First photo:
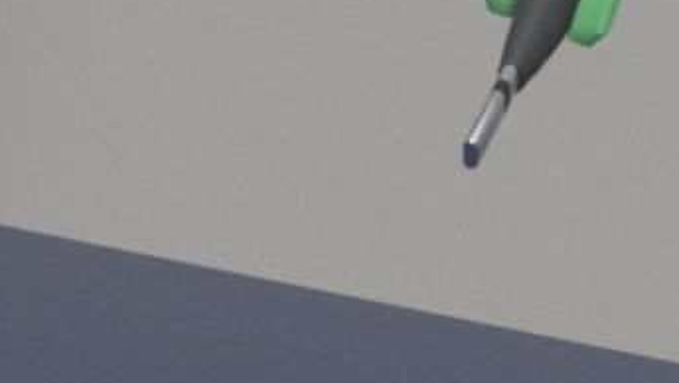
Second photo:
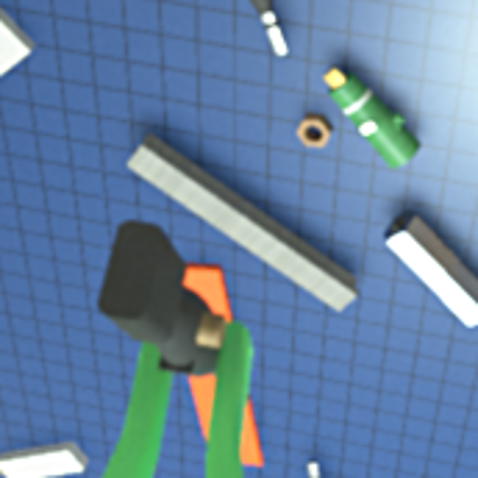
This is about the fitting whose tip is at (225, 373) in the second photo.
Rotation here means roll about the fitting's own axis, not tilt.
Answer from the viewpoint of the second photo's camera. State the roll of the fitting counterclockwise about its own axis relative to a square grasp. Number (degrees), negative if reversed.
-10
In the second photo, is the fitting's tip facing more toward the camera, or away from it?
away
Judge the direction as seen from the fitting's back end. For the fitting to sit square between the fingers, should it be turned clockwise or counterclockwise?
counterclockwise
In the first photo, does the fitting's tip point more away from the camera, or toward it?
toward
